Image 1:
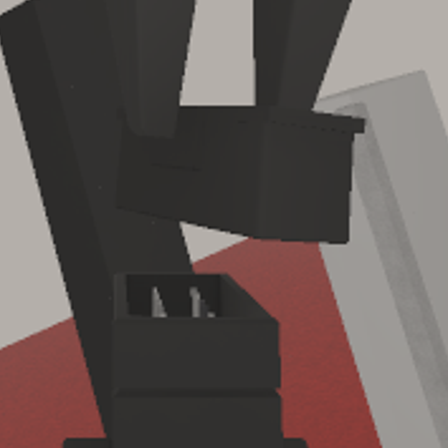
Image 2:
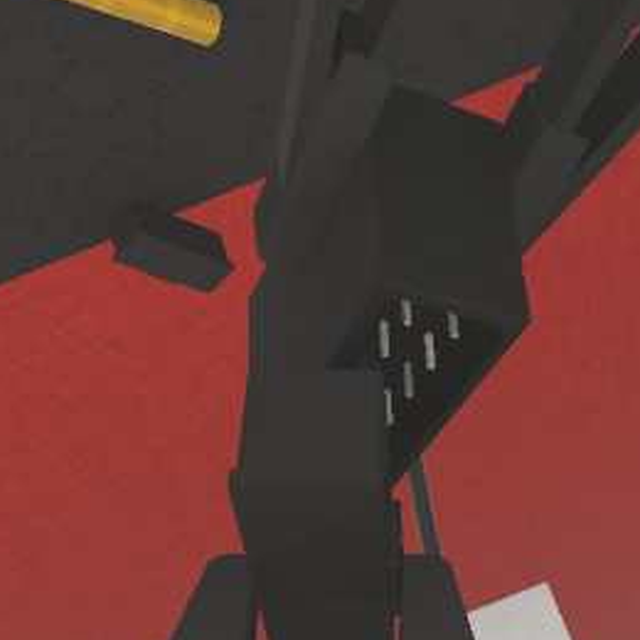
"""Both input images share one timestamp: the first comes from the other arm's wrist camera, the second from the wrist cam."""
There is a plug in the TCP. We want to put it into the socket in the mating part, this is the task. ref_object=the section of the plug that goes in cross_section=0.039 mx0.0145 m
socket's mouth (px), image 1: x=181, y=291
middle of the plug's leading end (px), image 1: x=218, y=223
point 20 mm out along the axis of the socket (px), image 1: x=179, y=144
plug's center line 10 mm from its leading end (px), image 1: x=223, y=152
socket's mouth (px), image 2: x=377, y=414
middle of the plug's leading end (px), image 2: x=330, y=477
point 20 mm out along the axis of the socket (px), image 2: x=386, y=555
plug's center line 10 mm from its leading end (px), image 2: x=325, y=548
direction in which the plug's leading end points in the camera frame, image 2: [0.00, -0.84, 0.55]
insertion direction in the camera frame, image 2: [-0.08, -0.86, 0.50]
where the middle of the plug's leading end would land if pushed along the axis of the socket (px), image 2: x=327, y=416
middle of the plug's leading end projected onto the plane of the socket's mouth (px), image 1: x=219, y=288
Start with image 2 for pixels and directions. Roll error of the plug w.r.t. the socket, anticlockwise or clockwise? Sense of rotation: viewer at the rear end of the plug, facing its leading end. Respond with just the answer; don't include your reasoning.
anticlockwise
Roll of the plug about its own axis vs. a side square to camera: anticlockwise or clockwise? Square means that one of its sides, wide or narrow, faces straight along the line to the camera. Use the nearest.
anticlockwise
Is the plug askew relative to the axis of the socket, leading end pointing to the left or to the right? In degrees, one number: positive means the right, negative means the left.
4.6
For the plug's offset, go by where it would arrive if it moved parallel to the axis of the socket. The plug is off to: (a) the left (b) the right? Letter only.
a
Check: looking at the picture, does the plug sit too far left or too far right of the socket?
Too far left
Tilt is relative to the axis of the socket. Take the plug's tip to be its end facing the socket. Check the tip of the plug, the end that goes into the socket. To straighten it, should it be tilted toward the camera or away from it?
Toward the camera
